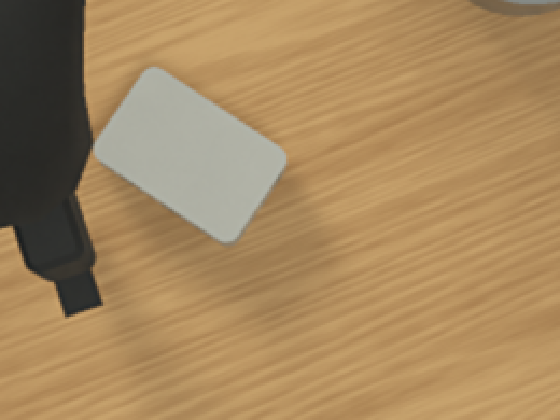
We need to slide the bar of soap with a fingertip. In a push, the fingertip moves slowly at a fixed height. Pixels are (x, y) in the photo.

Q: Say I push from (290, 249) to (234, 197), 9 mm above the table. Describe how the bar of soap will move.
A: It slides along with almost no turn.
